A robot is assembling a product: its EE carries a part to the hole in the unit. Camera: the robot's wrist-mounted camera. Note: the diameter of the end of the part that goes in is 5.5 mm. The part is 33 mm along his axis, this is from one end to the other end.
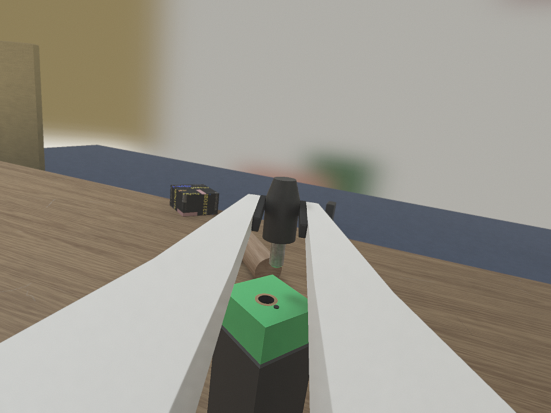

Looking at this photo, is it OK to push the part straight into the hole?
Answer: No. Move the part 1.9 mm to the left and 7.9 mm nearer to the camera. Then slide it straight in.
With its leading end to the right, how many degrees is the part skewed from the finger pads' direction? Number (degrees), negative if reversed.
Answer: +2
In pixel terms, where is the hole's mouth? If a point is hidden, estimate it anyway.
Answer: (266, 299)
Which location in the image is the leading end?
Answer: (276, 265)
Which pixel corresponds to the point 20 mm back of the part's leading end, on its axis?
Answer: (281, 214)
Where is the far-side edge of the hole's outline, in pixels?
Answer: (266, 295)
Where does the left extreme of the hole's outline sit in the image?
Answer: (258, 298)
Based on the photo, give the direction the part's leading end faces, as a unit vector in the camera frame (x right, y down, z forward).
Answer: [-0.09, 0.96, 0.26]
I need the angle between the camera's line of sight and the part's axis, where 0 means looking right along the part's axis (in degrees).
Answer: 65
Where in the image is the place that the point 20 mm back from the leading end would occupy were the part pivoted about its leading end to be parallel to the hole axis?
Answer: (283, 214)
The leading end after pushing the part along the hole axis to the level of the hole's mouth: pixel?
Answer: (272, 289)
